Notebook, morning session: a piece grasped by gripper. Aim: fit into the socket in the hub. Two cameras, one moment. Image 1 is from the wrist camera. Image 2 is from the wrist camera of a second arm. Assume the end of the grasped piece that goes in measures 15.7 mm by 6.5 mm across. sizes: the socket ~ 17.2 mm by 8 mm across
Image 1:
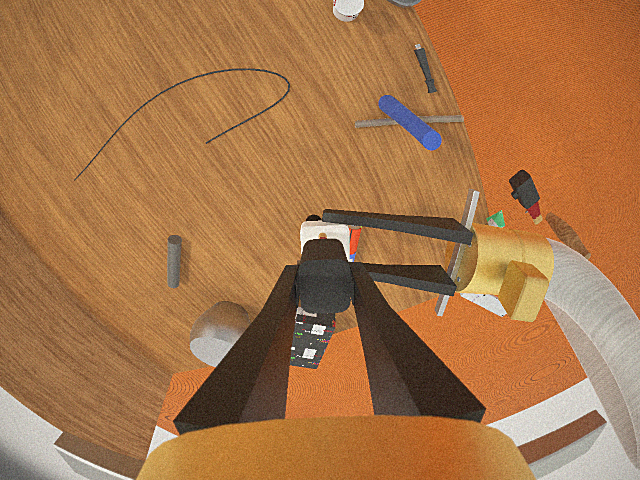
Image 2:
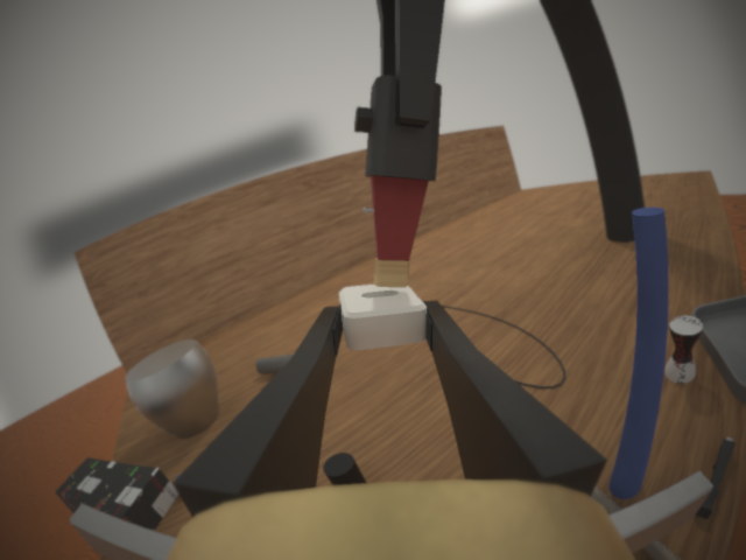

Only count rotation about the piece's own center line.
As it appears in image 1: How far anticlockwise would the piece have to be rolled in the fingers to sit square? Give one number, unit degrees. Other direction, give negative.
0
